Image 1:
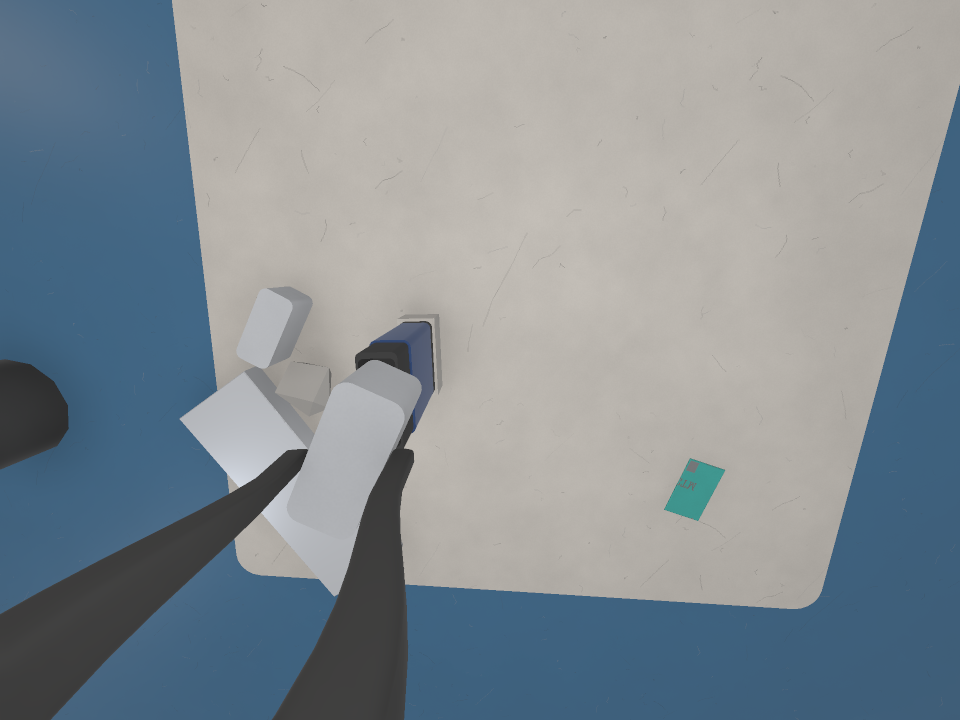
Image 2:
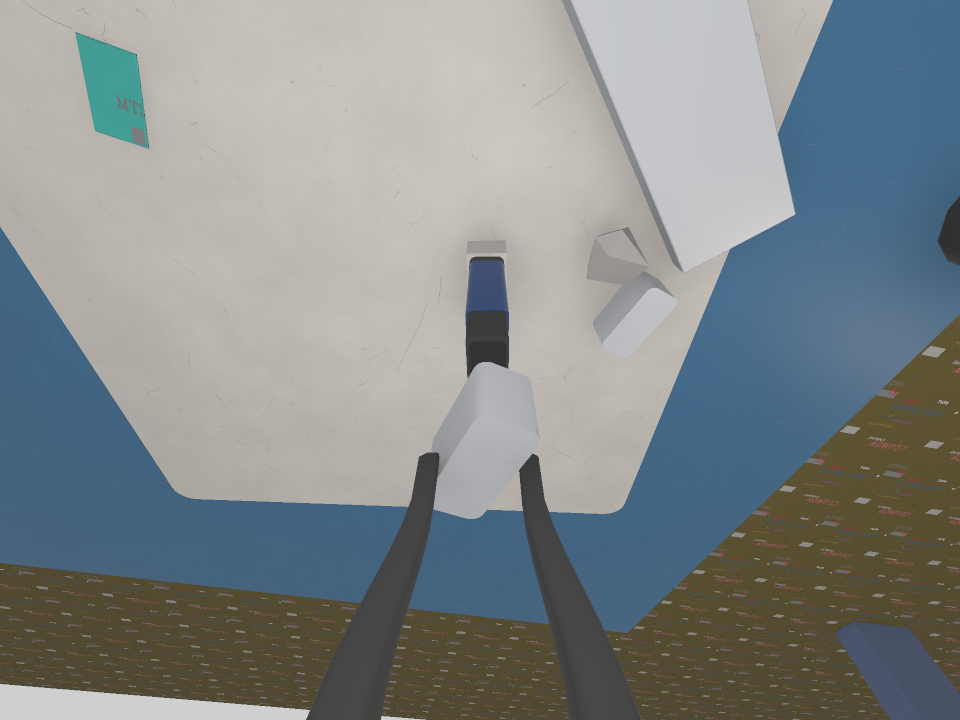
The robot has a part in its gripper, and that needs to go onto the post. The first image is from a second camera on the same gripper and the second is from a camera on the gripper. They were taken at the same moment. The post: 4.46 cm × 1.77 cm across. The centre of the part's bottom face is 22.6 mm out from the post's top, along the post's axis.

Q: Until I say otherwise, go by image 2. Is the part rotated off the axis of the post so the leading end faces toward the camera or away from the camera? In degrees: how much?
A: 0°

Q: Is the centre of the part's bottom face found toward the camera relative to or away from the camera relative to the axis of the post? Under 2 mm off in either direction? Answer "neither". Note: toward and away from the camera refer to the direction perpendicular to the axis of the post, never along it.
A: neither

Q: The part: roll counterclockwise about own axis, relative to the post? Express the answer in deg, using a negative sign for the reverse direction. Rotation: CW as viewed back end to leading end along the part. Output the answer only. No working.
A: -26

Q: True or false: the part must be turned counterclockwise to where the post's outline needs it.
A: True

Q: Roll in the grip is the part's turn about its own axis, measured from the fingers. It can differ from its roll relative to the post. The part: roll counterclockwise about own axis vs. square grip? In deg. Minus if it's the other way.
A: -26
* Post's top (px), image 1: (379, 404)
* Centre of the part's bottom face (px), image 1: (371, 427)
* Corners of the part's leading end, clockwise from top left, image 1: (368, 355), (426, 381), (375, 493), (321, 470)
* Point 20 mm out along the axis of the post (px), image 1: (364, 422)
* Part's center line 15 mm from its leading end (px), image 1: (358, 445)
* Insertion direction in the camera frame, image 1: [0.04, -0.22, 0.98]
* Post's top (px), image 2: (487, 379)
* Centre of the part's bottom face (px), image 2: (479, 414)
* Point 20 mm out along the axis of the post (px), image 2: (488, 411)
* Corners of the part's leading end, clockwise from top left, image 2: (479, 357), (536, 379), (478, 461), (429, 445)
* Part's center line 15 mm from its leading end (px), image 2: (478, 444)
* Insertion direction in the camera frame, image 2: [0.02, -0.57, 0.82]
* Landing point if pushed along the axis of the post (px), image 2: (479, 378)
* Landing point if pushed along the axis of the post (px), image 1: (388, 405)
